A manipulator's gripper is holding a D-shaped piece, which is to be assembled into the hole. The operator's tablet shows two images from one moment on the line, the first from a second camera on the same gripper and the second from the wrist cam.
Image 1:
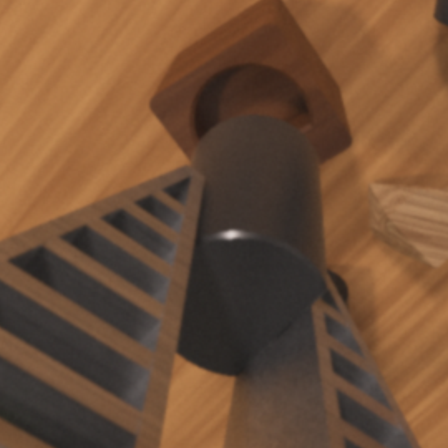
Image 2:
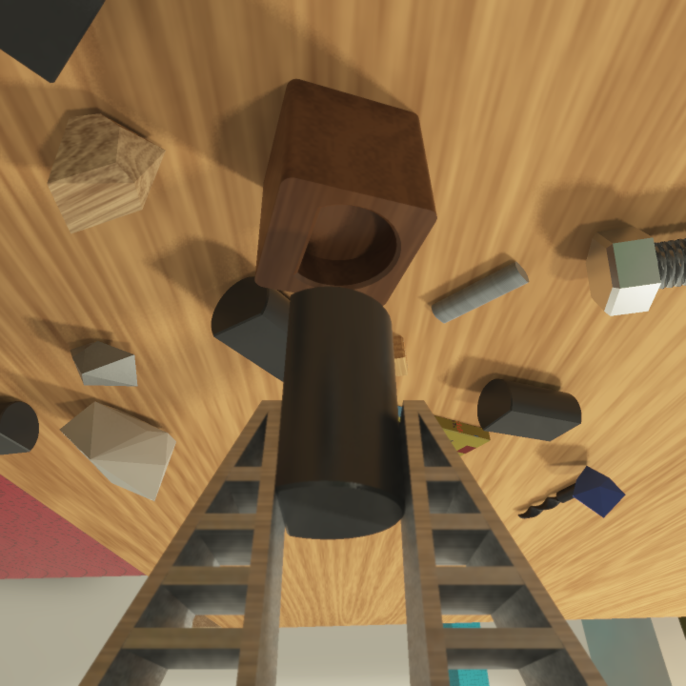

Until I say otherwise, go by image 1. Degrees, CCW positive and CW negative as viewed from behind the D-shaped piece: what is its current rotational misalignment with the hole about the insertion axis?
18°
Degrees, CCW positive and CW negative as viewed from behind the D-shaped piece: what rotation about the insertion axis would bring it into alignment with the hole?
-18°
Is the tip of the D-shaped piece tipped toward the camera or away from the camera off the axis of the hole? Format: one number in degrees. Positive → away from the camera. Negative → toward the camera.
-3
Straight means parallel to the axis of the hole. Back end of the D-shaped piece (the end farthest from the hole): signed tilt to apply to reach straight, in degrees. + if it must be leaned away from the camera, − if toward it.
-3°
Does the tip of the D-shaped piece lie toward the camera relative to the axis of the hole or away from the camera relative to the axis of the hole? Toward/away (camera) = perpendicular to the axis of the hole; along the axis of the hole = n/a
away
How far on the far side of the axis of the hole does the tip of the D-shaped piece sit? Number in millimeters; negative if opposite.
2
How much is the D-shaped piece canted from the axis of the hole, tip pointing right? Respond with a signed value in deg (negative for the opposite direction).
0
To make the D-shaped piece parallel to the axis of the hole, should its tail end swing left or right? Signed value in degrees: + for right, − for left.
0
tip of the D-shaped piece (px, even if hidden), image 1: (255, 173)
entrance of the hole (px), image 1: (251, 123)
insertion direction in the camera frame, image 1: [0.02, -0.33, 0.94]
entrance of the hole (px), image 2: (340, 251)
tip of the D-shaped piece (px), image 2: (329, 327)
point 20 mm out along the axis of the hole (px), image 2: (342, 317)
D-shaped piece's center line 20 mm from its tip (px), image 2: (328, 406)
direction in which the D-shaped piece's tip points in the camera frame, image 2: [0.00, -0.79, 0.61]
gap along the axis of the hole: 23 mm
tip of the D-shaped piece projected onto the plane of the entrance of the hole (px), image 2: (328, 250)
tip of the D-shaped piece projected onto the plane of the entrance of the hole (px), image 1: (259, 131)
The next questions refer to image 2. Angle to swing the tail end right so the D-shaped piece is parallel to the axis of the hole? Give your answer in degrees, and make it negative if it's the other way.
1
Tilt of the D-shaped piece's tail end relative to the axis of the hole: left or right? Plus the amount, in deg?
1° left
